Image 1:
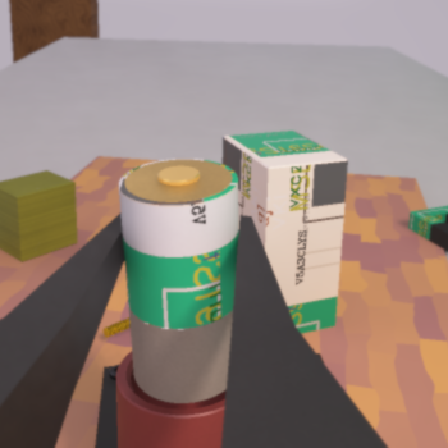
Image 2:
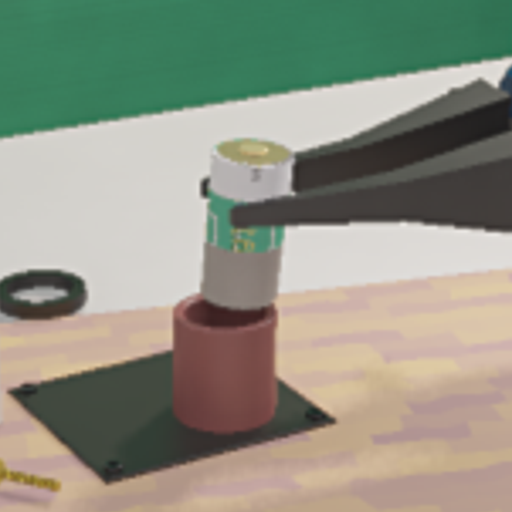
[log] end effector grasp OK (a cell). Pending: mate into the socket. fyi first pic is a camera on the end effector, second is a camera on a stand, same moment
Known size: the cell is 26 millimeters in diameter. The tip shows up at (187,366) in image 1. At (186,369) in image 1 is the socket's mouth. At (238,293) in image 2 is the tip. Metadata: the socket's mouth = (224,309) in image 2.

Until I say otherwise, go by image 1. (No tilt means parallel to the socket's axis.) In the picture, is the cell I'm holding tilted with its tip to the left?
No
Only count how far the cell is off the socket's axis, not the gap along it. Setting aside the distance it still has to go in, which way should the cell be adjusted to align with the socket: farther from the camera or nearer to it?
Farther
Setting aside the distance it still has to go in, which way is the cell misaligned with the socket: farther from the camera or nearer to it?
Nearer
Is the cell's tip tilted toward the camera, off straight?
No.
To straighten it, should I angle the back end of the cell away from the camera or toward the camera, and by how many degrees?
Away from the camera, 3.8 degrees
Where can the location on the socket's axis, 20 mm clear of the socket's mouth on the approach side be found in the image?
(186,299)
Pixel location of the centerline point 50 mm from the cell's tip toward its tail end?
(178,178)
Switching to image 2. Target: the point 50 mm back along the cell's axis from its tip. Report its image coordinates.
(252,151)
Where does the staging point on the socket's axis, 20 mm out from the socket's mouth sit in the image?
(225,254)
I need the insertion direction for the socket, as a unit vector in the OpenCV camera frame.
[0.05, 0.86, 0.51]
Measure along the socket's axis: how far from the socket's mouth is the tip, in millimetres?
4.7 mm
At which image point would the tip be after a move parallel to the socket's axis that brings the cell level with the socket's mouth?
(238,306)
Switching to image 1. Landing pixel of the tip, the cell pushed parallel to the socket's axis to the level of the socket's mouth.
(187,383)
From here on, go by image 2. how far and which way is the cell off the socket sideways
4.6 mm right
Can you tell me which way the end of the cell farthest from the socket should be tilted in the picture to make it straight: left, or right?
Left
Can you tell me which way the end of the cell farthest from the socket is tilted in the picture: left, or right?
Right
